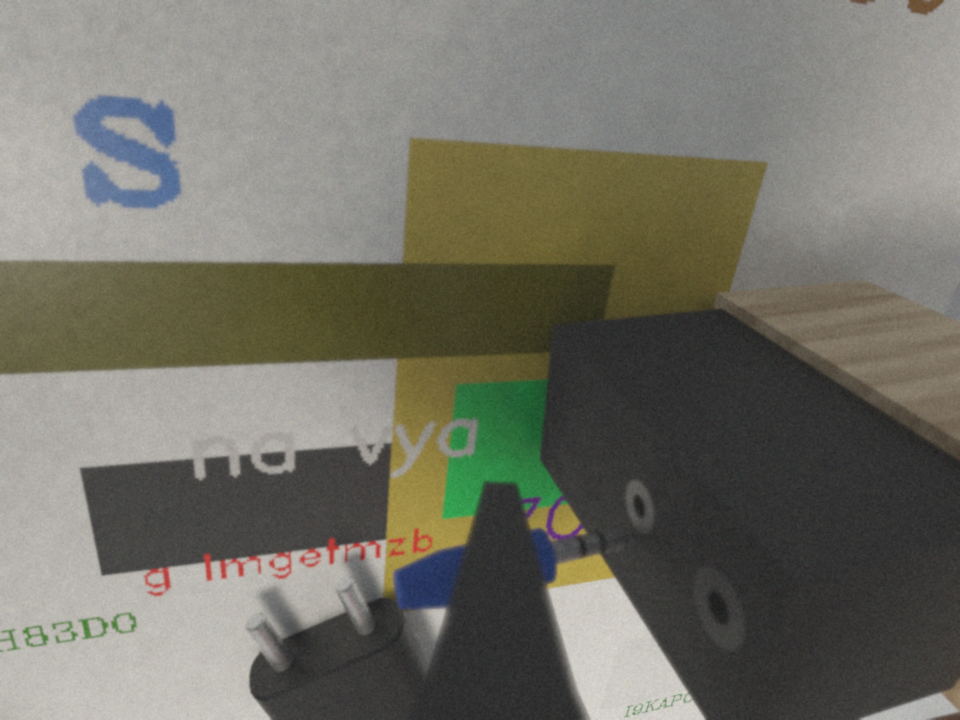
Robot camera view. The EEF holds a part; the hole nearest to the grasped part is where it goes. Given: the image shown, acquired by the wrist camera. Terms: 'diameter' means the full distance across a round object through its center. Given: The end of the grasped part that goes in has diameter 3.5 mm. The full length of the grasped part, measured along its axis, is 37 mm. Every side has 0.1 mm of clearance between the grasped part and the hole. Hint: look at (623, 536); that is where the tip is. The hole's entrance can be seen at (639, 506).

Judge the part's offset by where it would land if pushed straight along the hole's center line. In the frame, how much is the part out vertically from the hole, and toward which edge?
4.0 mm, toward the bottom edge
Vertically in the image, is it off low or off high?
Low
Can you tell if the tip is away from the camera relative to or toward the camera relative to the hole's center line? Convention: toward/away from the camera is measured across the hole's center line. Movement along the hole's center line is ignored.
away
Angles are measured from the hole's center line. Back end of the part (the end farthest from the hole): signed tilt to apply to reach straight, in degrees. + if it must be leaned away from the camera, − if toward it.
3°
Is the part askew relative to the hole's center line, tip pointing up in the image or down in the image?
up
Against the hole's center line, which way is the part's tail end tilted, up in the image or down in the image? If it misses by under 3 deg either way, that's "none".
none
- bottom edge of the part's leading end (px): (626, 544)
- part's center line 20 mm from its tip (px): (508, 563)
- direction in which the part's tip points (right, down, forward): [0.94, -0.12, 0.33]
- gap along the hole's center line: 1.4 mm
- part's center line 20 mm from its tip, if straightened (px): (506, 560)
